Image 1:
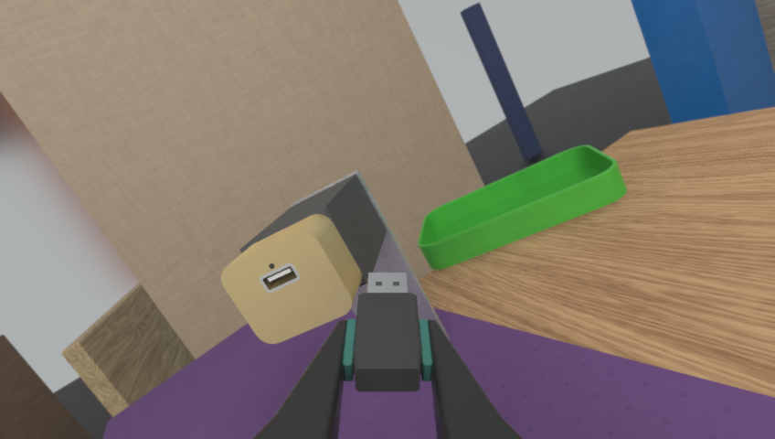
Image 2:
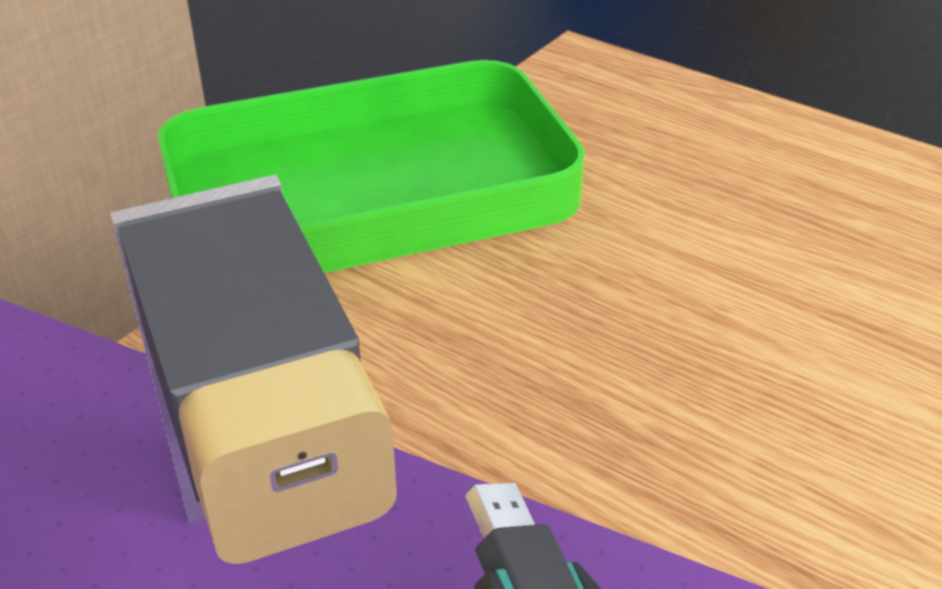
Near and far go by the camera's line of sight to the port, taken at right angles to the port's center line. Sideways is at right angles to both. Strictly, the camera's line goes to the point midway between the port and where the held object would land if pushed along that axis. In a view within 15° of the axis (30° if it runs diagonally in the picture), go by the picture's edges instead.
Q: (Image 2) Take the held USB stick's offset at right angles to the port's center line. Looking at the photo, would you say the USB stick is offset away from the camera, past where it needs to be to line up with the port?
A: Yes
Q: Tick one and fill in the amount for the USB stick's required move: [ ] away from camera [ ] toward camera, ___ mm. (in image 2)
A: Toward camera, 22 mm
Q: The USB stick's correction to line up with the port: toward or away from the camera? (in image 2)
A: Toward
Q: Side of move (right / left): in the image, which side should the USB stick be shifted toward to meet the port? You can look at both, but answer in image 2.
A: Left
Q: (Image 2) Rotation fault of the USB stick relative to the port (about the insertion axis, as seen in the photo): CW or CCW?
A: CW
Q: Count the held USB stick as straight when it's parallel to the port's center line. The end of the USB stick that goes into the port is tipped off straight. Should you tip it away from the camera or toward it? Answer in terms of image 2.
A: away
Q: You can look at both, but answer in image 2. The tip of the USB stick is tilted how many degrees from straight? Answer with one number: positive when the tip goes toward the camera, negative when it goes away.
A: +14°
